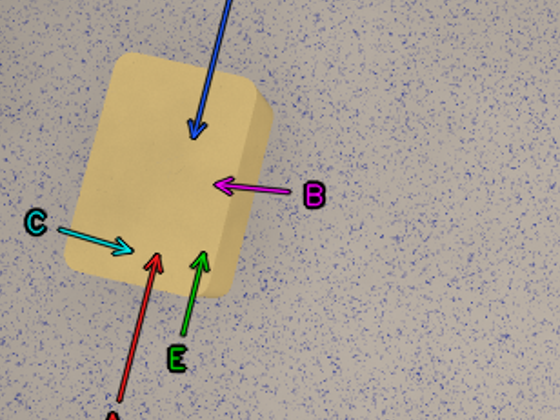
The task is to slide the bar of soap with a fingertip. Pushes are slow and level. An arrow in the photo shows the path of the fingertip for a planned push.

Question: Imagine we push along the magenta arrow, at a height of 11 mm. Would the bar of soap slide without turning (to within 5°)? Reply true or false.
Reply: true
